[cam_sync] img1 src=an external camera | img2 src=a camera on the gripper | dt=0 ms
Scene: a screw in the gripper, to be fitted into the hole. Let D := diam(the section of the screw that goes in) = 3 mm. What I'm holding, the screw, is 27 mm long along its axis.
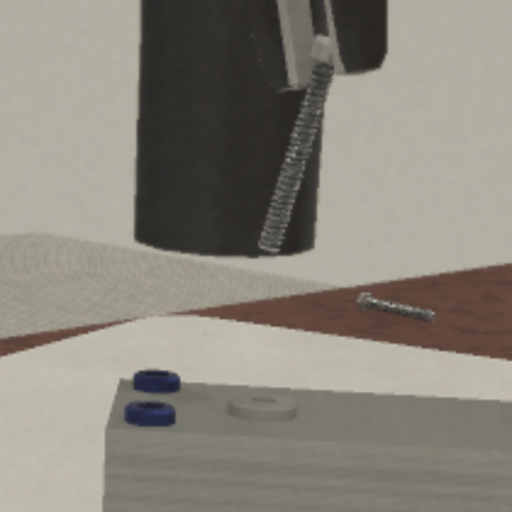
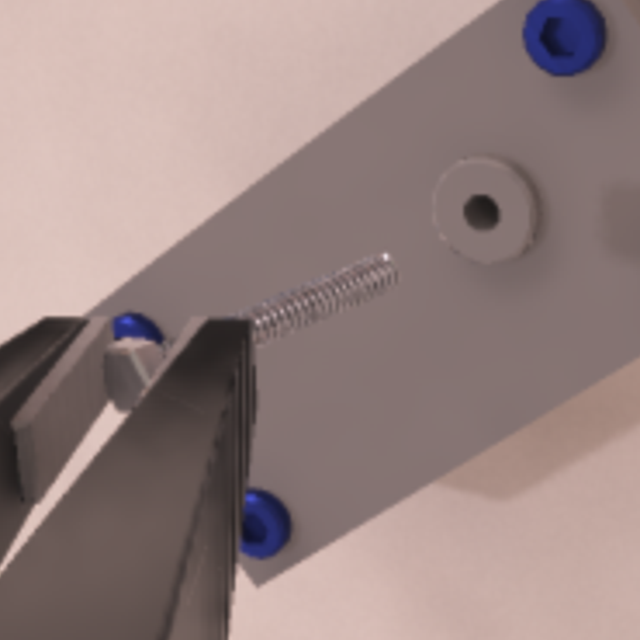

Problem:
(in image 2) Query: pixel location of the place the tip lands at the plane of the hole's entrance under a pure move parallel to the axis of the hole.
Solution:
(481, 198)
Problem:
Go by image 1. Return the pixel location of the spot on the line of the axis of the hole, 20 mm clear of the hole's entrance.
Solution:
(273, 249)
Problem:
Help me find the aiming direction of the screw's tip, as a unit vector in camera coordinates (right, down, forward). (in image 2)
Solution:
[0.54, -0.29, 0.79]
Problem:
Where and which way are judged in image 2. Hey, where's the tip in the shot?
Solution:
(385, 271)
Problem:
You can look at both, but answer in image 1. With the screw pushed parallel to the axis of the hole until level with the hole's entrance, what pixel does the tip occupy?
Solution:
(258, 401)
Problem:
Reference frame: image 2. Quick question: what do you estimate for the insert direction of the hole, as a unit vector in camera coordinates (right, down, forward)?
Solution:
[0.28, -0.33, 0.90]
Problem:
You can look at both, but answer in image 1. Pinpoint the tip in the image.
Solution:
(268, 247)
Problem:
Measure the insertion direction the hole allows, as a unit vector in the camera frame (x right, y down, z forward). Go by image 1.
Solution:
[-0.05, 0.92, 0.38]
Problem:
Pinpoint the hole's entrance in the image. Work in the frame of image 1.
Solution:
(263, 400)
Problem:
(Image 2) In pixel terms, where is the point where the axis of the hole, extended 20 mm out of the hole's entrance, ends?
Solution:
(388, 286)
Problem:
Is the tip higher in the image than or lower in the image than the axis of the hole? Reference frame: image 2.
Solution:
Higher
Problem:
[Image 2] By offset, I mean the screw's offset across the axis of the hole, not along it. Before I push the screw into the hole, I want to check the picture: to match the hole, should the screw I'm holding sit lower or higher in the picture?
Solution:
lower
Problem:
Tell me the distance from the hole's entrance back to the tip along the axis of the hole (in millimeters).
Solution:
20 mm
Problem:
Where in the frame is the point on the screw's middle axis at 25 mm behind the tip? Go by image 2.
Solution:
(145, 373)
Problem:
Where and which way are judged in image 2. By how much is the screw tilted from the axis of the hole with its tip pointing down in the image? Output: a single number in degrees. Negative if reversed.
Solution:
0
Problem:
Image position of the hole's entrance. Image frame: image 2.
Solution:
(481, 213)
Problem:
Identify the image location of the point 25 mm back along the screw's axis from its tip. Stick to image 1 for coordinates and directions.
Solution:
(327, 58)
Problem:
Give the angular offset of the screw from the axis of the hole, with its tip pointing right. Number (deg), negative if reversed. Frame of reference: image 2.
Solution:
16
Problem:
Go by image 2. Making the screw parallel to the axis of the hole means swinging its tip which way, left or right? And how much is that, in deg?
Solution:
Left, 16°
